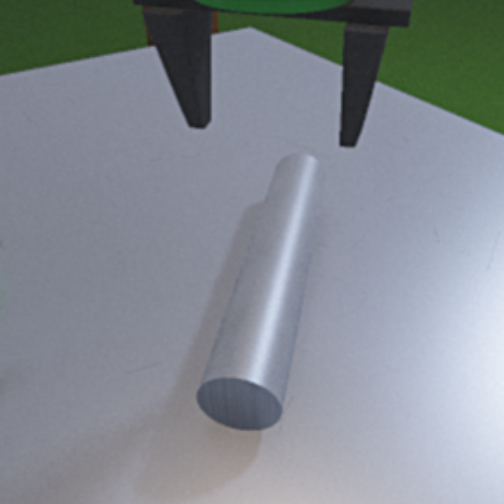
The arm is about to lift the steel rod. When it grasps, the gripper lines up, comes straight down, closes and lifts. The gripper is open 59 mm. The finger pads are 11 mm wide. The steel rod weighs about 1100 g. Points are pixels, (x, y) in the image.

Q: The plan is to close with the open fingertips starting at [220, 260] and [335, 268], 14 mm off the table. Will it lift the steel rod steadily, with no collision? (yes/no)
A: yes
